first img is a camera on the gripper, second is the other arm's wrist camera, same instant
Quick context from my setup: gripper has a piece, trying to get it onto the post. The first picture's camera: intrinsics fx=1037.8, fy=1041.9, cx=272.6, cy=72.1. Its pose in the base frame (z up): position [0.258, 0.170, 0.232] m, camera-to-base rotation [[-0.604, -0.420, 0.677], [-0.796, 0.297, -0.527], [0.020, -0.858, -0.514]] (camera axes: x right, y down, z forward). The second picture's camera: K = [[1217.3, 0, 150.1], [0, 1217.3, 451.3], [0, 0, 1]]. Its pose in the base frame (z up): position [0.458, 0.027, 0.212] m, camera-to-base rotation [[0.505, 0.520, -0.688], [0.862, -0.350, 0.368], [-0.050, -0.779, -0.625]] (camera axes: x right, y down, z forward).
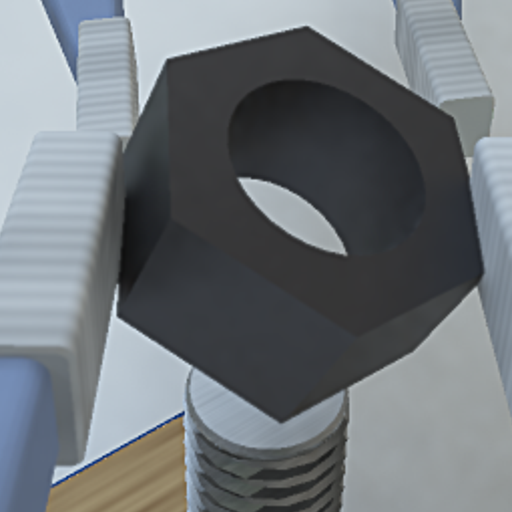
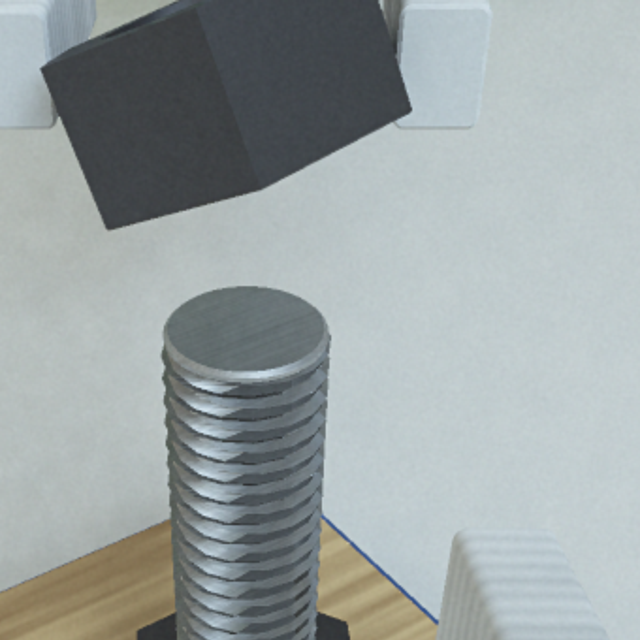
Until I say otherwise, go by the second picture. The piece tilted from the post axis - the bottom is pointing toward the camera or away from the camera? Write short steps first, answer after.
If it were straight, the piece would be seen about 65° from end-on
It's seen about 81° from end-on
Its upper end leans 81 - 65 = 16° away from the camera, so its bottom points toward the camera
Final answer: toward

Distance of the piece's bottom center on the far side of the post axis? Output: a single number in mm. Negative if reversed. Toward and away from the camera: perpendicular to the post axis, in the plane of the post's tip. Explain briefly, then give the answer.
The second picture: bottom at (252, 158), post at (245, 326)
The first picture: bottom at (263, 257), post at (267, 385)
Let g be the gap along the axis, d the offset away from the second picture's camera, and s the offset to the right in the second picture
s ≈ 0.9 mm
In the second picture it looks 21.3 mm out along the axis: 0.84 g + 0.54 d = 21.3
In the first picture it looks 15.5 mm out along the axis: 0.67 g - 0.74 d - 0.05 s = 15.5
Solving: g = 24.6 mm, d = 1.2 mm
Final answer: 1.2

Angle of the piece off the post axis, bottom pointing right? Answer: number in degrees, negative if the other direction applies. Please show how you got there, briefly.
Bottom at (252, 158)
10 mm back along its center line: (225, 82)
If it were straight, that would be at (252, 82)
The difference has a component of 27.8 px left
At about 8.15 px/mm, that's 27.8 / 8.15 = 3.4 mm
Its upper end leans asin(3.4 / 10) = 20° that way, so its bottom points right
Final answer: 20
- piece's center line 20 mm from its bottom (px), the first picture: (327, 164)
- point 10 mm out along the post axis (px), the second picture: (245, 263)
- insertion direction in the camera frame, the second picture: [0.05, 0.78, 0.63]
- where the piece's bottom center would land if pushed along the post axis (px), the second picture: (252, 321)
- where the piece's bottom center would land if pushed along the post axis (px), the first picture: (261, 392)
